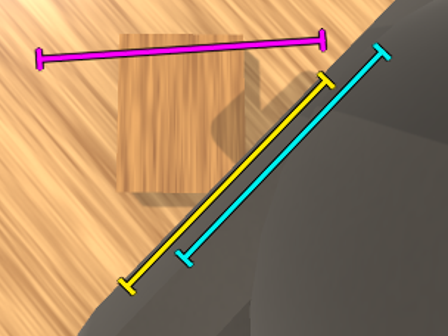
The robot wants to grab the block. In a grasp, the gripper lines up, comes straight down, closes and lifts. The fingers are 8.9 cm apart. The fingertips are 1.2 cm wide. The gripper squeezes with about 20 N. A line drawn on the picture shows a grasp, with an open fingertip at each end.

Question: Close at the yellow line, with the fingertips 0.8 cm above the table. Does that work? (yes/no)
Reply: no
